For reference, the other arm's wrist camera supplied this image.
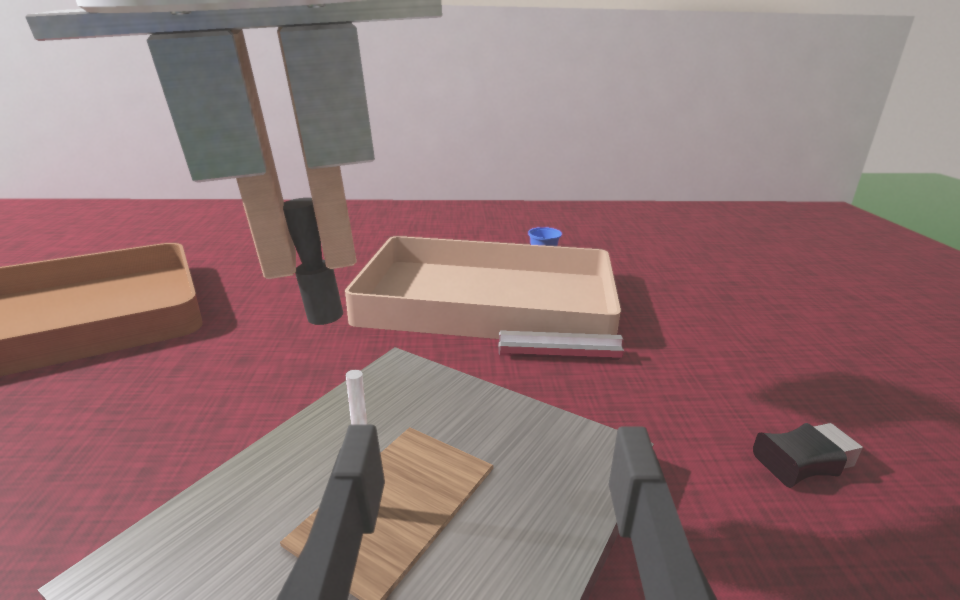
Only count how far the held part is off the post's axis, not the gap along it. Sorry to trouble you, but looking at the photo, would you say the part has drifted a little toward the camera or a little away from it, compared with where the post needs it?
away
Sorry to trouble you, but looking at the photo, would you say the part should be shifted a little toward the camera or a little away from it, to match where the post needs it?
toward
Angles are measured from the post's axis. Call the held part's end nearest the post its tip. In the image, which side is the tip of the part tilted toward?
Right
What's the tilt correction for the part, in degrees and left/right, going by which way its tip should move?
5.6° left
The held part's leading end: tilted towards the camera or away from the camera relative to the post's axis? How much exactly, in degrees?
0.0°
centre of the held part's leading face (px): (325, 316)
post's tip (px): (354, 374)
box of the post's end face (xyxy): [345, 369, 362, 379]
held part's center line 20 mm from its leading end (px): (314, 270)
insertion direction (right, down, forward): [-0.02, 0.89, 0.45]
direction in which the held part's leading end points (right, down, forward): [0.08, 0.88, 0.47]
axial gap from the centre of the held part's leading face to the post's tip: 11.7 mm
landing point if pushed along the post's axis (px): (328, 341)
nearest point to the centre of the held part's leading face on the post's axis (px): (351, 346)
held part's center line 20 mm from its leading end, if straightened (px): (319, 269)
